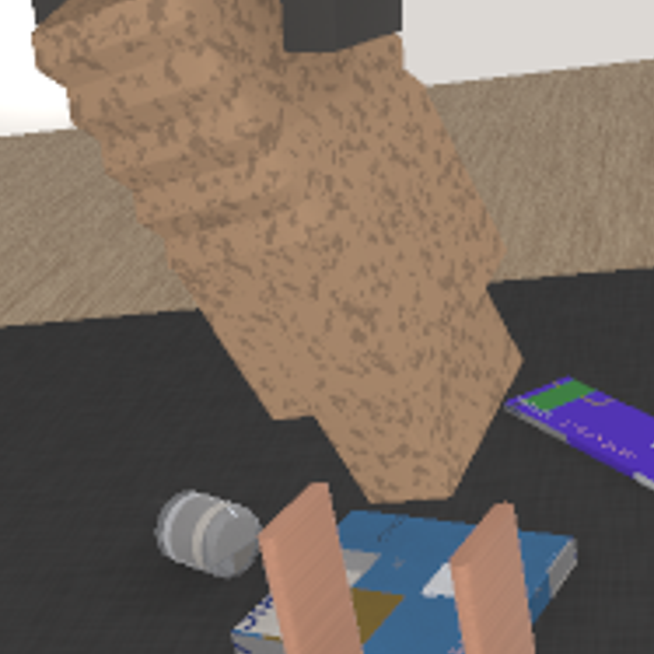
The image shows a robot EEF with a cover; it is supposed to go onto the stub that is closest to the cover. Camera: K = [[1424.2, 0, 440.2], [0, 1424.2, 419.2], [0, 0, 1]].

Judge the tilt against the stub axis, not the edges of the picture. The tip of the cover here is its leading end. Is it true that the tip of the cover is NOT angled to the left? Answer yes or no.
yes
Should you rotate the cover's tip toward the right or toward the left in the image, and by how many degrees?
Toward the left, 18°
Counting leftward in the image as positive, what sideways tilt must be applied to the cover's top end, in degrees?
-18°
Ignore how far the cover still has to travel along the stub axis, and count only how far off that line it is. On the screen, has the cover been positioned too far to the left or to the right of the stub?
It has been positioned too far to the left.
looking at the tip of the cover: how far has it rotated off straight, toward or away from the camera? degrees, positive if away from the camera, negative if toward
+7°
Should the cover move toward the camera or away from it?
away
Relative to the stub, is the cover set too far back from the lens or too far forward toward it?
Too far forward toward the lens, 5 mm.
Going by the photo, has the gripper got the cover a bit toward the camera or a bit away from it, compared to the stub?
A bit toward the camera, 5 mm.
